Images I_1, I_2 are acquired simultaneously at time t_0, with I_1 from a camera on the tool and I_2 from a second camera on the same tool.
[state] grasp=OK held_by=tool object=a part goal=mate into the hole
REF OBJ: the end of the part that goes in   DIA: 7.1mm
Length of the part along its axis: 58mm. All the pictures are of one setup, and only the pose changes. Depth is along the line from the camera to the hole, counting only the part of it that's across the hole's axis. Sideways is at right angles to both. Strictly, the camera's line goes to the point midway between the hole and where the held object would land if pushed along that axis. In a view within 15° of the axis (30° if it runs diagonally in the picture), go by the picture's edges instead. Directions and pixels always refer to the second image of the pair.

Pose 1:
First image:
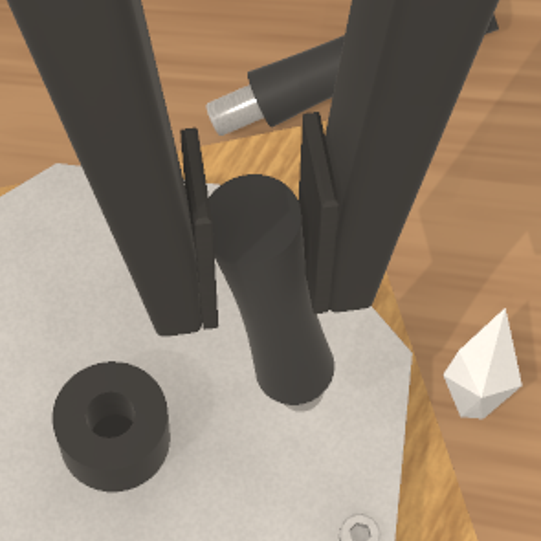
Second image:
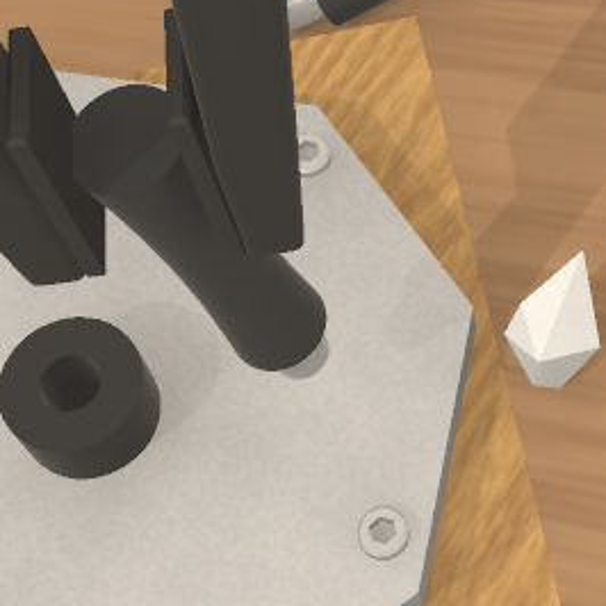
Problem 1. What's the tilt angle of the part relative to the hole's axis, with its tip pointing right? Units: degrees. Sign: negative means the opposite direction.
8
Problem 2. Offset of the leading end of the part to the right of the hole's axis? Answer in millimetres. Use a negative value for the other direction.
26.8

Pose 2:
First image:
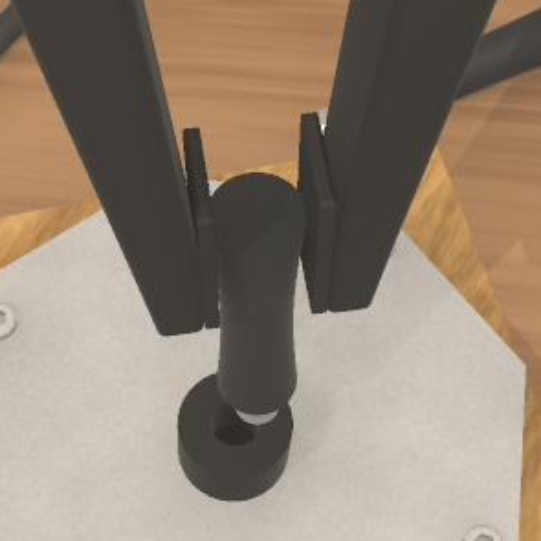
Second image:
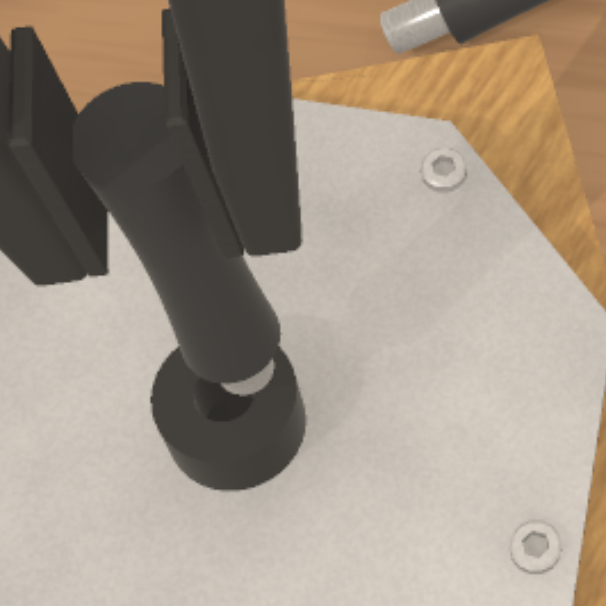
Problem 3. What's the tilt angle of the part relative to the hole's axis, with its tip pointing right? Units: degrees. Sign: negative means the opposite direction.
2
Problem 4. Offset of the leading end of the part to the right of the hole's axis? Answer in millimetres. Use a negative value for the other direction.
3.6

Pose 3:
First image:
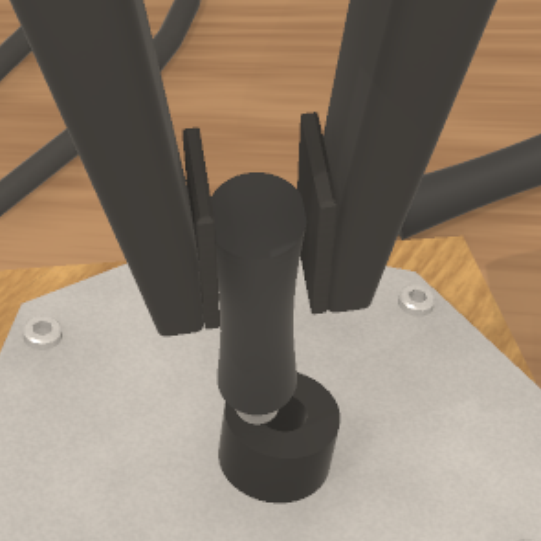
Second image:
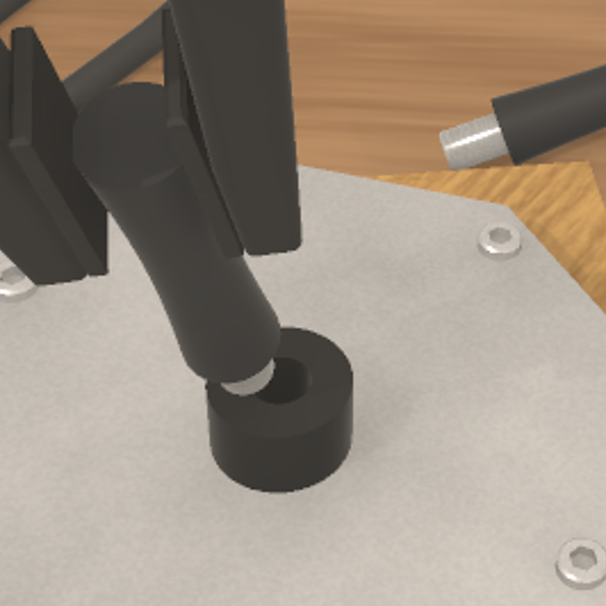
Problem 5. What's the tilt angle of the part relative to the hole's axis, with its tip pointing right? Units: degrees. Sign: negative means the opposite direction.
9
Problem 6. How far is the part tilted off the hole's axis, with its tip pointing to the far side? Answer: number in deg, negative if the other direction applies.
18
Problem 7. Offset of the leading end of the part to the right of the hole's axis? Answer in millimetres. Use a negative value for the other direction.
-4.1
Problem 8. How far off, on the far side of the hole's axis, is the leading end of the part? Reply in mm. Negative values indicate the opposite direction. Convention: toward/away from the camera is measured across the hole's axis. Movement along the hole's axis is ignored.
0.9

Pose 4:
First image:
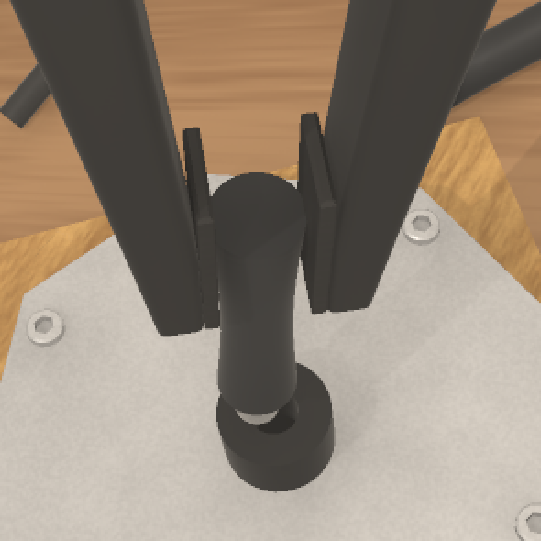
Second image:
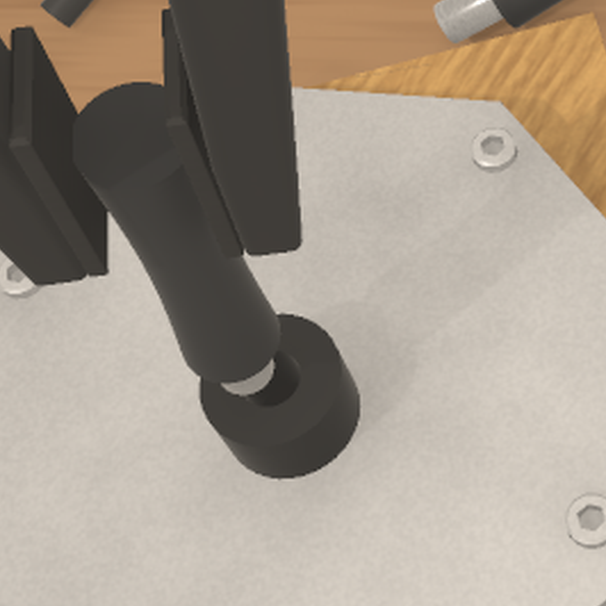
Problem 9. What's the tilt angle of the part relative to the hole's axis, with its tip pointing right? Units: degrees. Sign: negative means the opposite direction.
-5
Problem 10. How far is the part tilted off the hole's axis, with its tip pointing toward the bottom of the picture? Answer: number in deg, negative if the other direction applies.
-2
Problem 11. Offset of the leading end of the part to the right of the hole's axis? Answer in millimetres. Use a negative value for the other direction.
-2.4
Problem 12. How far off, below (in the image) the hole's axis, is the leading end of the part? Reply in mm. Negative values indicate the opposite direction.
-0.2

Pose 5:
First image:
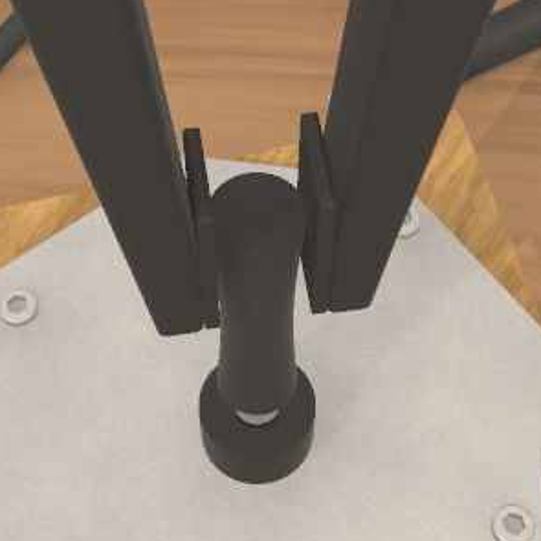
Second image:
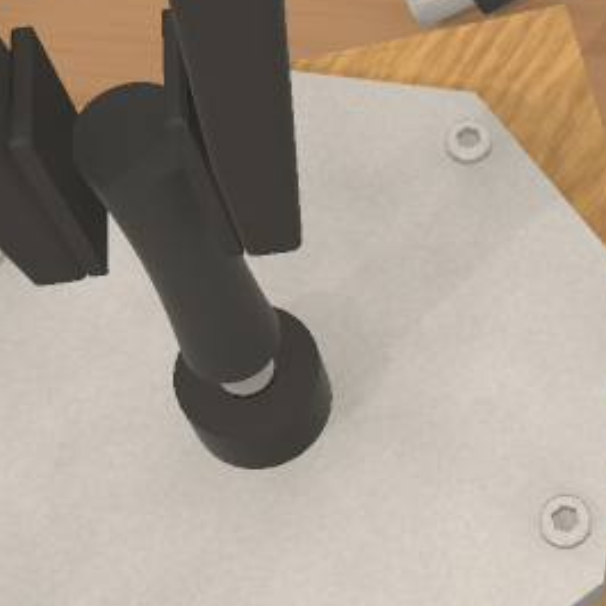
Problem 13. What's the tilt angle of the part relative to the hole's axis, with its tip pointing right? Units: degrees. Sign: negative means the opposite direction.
0
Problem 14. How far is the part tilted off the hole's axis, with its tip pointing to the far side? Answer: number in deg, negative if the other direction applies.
0
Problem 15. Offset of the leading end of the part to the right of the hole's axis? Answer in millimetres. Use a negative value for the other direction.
0.0
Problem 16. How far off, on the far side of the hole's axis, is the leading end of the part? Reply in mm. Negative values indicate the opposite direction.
0.0

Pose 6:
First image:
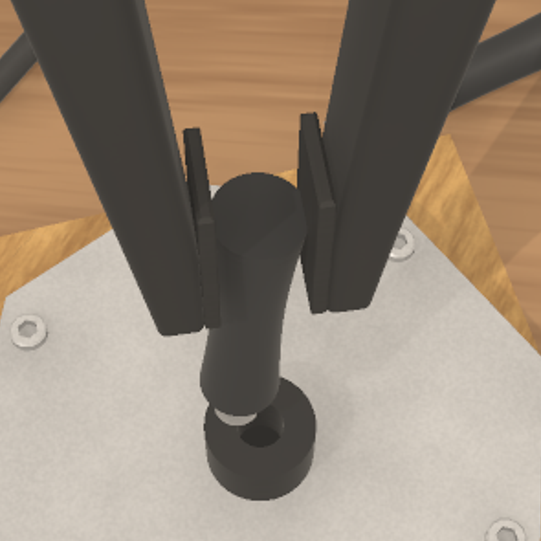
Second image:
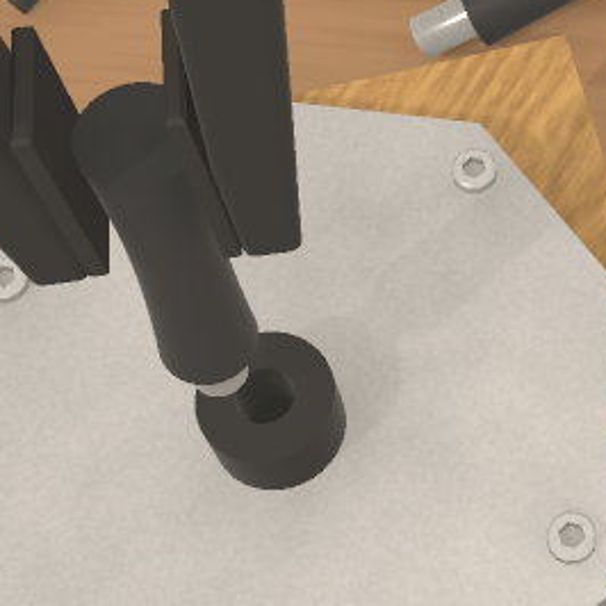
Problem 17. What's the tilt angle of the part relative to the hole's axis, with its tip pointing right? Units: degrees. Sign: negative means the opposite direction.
-3
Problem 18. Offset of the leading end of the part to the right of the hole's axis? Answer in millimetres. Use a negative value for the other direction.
-3.6
